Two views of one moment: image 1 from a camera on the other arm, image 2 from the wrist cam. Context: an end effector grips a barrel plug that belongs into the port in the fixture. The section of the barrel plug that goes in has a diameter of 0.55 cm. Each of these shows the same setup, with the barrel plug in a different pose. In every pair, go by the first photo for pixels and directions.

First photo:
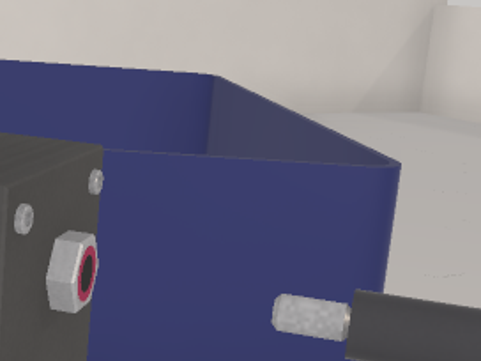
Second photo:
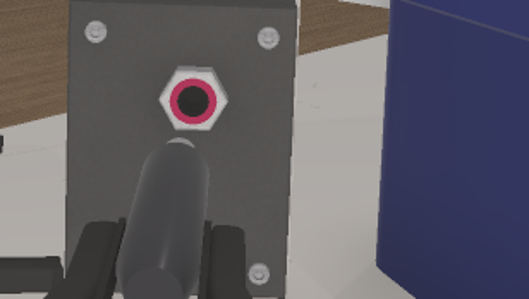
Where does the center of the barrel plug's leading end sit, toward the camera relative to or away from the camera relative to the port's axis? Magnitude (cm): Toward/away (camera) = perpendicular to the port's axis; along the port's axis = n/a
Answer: 0.06 cm toward

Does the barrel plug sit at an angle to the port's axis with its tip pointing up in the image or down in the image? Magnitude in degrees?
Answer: 0°

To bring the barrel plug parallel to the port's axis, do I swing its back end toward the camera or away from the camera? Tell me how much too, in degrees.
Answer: 0°
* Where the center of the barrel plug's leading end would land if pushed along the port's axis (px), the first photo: (84, 279)
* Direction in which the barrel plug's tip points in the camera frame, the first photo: [-0.94, -0.14, 0.30]
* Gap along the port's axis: 2.96 cm

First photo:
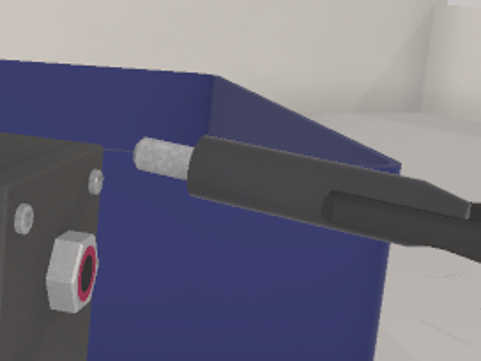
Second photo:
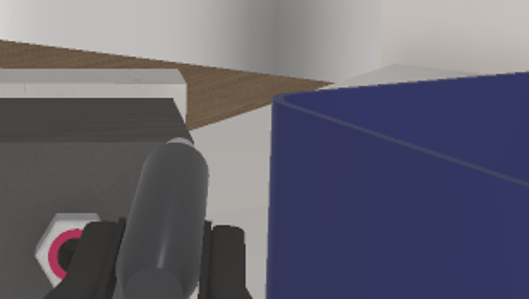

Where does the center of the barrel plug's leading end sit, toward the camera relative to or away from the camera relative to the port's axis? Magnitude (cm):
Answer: 1.20 cm away

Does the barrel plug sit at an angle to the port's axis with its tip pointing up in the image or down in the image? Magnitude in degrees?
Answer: 5° up

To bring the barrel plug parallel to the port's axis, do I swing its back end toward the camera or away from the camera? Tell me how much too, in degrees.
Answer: 8° away
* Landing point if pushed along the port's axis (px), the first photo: (124, 150)
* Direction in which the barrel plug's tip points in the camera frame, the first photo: [-0.88, -0.22, 0.43]
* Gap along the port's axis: 0.24 cm

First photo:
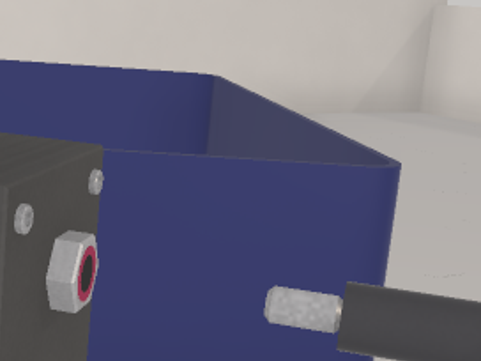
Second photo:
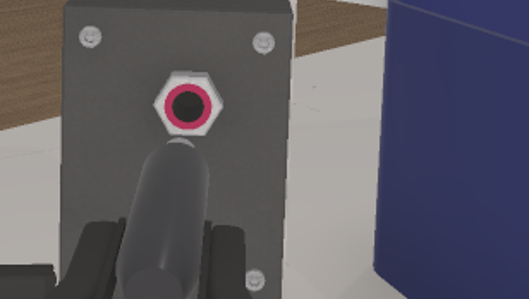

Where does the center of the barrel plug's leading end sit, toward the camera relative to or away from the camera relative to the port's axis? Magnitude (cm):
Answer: 0.00 cm

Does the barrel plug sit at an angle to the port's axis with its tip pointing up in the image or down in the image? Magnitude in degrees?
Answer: 0°

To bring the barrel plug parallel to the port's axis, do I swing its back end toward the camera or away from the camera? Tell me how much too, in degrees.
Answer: 0°
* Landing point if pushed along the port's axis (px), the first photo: (86, 273)
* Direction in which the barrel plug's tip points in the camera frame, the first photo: [-0.94, -0.14, 0.30]
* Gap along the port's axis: 2.83 cm
